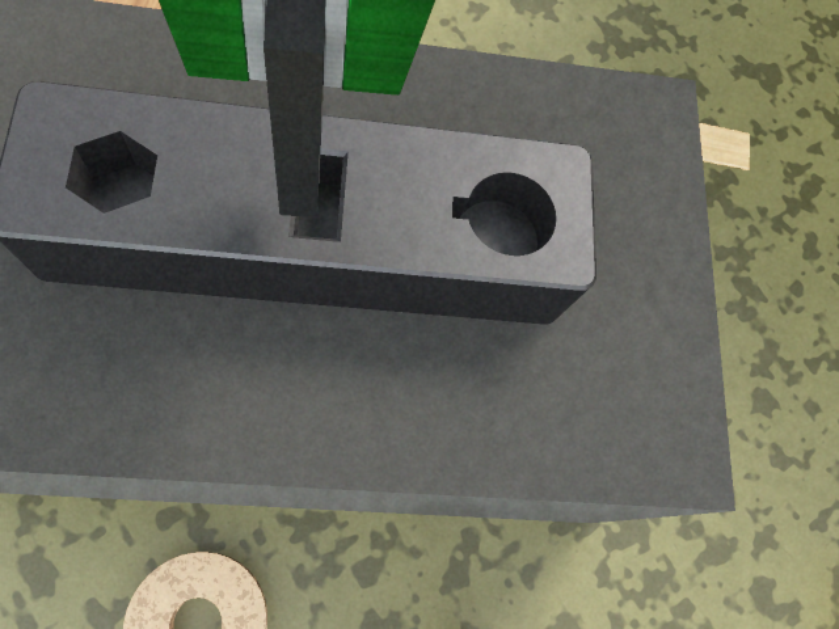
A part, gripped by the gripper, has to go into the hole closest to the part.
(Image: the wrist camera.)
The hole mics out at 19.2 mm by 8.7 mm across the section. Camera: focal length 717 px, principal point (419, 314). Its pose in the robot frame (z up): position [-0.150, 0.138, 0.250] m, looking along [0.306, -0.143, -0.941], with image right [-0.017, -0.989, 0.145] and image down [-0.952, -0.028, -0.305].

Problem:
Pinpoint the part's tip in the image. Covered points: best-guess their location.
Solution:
(301, 172)

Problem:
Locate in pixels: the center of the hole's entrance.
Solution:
(319, 193)

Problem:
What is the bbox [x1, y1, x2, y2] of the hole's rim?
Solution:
[293, 150, 343, 237]

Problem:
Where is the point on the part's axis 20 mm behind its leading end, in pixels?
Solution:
(300, 118)

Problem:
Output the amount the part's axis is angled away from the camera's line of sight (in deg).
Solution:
25

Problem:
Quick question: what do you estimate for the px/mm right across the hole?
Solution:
4.9

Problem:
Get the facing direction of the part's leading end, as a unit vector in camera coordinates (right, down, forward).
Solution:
[-0.15, 0.24, 0.96]

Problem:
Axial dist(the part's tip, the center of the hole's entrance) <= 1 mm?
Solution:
no

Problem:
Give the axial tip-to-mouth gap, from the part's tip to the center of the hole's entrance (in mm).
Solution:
15.1

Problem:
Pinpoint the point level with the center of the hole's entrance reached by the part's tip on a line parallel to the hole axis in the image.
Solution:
(301, 208)

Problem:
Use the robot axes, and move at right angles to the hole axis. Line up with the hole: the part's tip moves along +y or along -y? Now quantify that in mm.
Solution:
3.4 mm -y

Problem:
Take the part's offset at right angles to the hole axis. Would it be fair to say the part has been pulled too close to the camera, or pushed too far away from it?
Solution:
pulled

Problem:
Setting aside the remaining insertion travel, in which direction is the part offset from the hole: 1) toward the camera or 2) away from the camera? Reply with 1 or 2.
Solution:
1

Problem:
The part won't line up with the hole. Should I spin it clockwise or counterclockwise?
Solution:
Spin it 2° clockwise.

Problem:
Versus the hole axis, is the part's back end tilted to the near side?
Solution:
yes

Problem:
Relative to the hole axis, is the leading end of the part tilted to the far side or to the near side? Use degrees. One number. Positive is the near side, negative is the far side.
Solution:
-4

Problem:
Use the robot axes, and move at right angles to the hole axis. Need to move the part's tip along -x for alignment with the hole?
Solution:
no

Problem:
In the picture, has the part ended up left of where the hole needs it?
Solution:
Yes

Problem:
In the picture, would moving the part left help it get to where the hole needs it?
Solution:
No

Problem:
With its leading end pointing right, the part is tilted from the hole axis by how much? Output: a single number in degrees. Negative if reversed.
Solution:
0

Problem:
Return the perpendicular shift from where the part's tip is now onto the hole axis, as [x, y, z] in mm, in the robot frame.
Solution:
[3.8, -3.4, 0.0]

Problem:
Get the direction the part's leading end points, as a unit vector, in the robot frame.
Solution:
[0.07, 0.01, -1.00]

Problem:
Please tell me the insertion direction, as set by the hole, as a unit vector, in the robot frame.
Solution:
[0.00, 0.00, -1.00]
